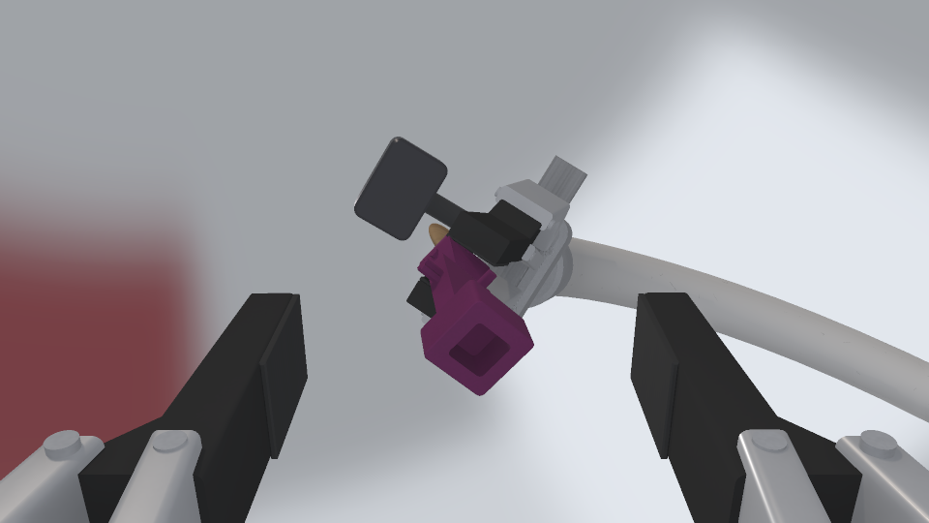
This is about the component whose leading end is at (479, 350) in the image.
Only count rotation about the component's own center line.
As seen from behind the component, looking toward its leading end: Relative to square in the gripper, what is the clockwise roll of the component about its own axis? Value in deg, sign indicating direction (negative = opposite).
-9
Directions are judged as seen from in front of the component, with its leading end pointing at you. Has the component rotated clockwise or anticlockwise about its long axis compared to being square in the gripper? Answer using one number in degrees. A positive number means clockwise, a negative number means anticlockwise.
+9
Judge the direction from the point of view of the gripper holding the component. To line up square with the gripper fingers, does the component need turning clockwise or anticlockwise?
Clockwise
